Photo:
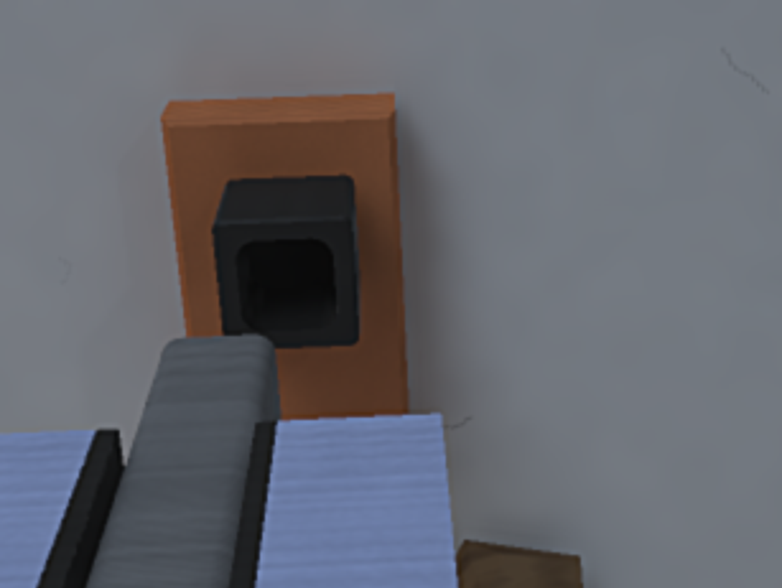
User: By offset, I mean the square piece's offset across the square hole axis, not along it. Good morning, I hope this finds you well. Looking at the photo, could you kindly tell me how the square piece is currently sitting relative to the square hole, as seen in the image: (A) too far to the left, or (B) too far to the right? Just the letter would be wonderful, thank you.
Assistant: A
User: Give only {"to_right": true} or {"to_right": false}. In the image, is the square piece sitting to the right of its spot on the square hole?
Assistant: {"to_right": false}
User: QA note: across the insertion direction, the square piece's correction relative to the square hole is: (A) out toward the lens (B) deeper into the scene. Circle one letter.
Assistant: B
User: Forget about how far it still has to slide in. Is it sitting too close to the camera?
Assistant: Yes
